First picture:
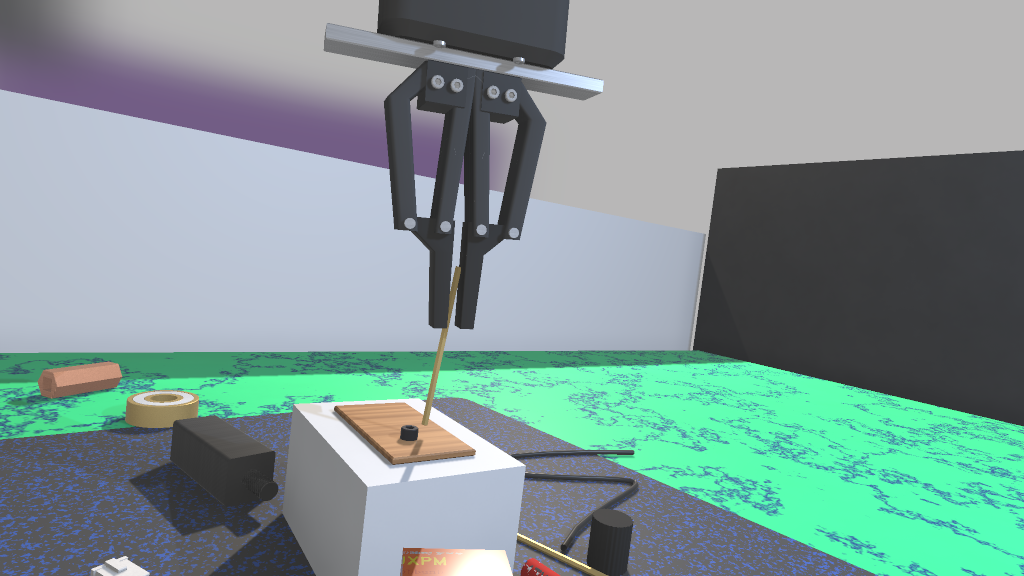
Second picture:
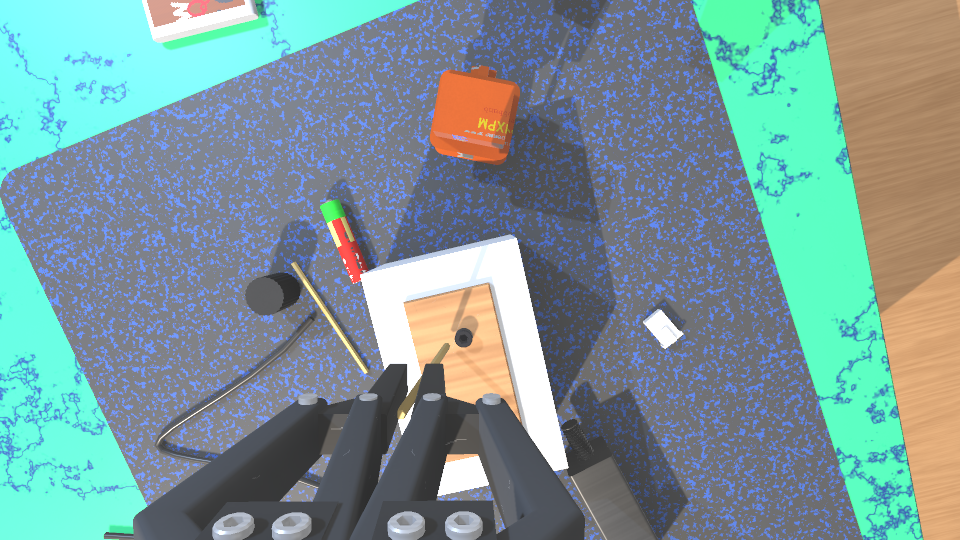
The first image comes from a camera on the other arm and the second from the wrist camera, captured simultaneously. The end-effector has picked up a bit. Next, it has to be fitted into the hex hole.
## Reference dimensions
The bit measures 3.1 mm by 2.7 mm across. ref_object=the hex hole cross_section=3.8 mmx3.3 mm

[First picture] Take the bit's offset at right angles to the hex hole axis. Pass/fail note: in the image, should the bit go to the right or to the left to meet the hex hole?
To the left

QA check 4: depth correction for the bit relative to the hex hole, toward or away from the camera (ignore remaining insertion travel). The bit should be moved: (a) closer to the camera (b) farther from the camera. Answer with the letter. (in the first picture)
a

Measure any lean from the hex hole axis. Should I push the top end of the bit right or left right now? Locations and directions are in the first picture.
Left

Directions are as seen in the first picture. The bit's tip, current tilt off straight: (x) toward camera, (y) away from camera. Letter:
x
